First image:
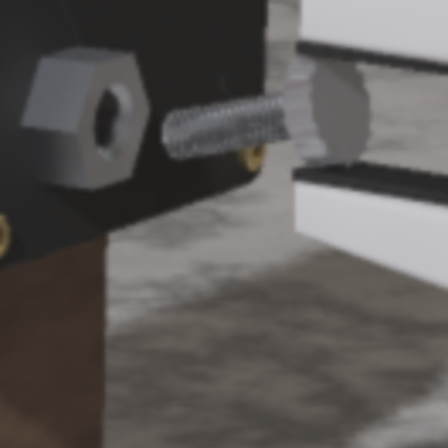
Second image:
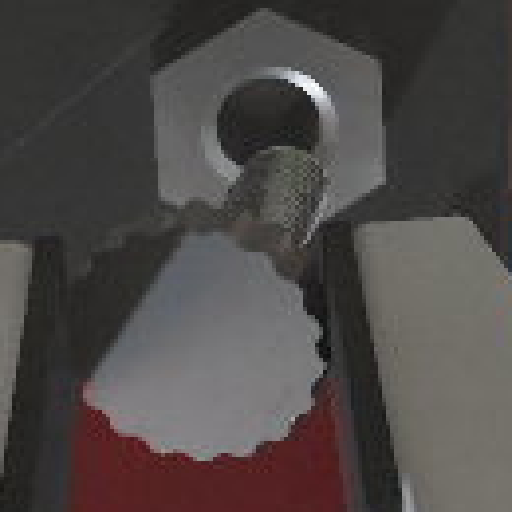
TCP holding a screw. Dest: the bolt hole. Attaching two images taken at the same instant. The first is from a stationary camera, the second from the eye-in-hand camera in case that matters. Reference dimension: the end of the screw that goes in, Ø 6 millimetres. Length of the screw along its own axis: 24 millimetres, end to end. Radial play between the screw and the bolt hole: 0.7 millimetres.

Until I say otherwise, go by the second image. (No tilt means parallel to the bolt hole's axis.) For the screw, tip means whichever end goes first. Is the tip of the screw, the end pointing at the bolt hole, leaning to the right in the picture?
Yes
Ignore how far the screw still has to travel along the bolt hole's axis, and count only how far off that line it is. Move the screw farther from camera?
No
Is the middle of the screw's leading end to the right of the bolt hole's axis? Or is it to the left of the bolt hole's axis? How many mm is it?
1 mm right
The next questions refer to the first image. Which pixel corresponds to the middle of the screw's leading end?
x=175, y=135
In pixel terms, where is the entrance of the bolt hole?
x=113, y=121
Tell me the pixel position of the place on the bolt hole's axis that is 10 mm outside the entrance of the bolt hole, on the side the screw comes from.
x=182, y=130
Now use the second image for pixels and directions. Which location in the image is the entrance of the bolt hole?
x=269, y=130
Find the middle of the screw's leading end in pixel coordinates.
x=286, y=185
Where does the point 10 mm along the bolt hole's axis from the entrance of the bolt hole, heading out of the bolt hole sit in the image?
x=276, y=180
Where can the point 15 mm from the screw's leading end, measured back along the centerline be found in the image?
x=230, y=280
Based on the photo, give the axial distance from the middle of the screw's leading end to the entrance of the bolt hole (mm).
9
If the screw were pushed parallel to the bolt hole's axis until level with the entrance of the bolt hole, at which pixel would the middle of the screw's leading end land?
x=279, y=139
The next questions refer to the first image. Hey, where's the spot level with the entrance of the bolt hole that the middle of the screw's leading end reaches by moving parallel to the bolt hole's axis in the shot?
x=110, y=127
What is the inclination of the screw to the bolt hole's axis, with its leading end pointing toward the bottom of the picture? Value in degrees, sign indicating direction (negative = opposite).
+15
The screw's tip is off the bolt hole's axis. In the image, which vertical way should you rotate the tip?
Up
